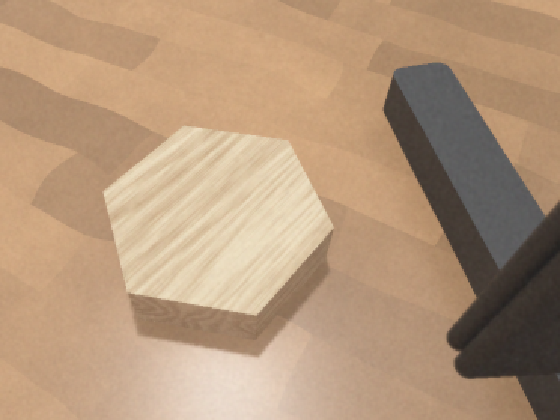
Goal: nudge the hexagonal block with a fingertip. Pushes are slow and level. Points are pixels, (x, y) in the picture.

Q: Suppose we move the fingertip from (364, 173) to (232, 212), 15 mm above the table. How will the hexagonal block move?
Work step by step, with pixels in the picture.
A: In the picture, it goes mostly left.
The center of mass is at (217, 225). Projected to the push's height, it's at (216, 218).
The push's line passes through the center of mass.
Pushing left, through the center of mass, slides it with almost no turn.
Answer: It slides along with almost no turn.
